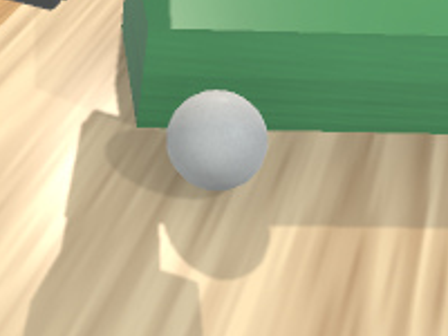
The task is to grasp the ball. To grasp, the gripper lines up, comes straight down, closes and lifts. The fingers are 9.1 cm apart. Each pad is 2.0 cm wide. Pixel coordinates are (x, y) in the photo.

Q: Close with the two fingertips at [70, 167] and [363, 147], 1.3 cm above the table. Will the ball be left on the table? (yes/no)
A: no
